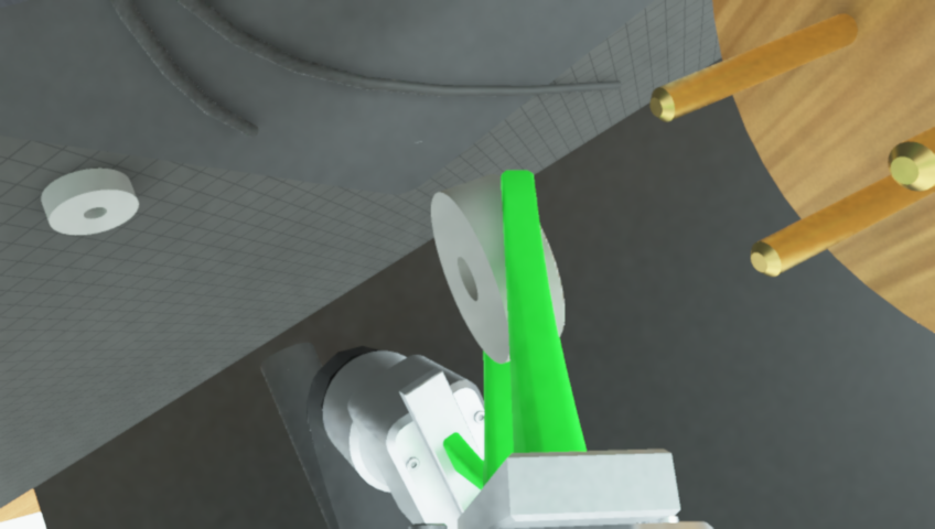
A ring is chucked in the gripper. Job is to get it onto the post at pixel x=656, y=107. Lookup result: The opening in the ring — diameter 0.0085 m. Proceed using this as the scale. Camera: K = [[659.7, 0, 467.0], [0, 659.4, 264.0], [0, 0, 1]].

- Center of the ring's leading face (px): (519, 258)
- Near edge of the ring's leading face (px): (552, 251)
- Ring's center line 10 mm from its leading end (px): (469, 278)
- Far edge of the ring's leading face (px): (494, 264)
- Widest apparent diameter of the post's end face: 20 px
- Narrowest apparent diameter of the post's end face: 12 px
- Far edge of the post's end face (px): (650, 110)
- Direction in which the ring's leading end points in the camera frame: [0.90, -0.35, 0.25]
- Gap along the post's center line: 41.3 mm
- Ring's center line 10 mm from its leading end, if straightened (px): (470, 280)
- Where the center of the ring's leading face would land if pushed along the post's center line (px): (699, 176)
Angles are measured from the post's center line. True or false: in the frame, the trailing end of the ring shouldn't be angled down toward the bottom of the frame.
False
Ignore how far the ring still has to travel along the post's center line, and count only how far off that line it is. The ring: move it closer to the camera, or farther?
Farther
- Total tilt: 3°
